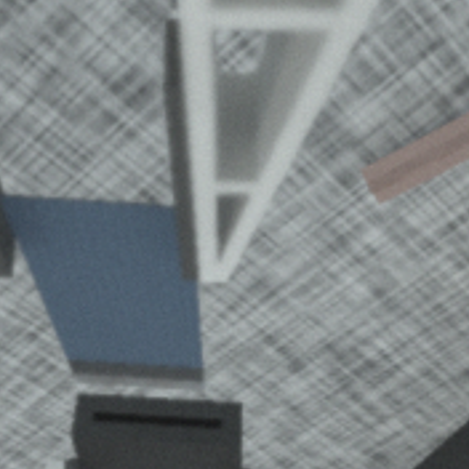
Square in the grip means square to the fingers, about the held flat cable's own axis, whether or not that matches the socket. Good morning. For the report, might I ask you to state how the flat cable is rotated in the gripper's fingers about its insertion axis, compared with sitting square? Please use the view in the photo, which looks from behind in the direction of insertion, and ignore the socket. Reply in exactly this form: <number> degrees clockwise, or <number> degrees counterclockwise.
3 degrees clockwise
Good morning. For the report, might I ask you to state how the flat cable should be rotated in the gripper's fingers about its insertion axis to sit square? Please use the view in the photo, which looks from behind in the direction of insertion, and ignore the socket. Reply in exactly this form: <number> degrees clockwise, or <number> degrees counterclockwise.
3 degrees counterclockwise
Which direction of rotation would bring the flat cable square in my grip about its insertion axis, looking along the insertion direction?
Counterclockwise
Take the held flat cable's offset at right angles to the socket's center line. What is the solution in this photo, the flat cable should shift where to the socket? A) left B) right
B
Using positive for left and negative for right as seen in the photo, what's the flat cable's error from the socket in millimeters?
+1.7 mm
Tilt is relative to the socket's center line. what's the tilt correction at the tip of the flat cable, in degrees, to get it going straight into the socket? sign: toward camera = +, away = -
+12°
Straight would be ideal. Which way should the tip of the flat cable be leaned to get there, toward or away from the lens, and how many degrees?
Toward the lens, 12°
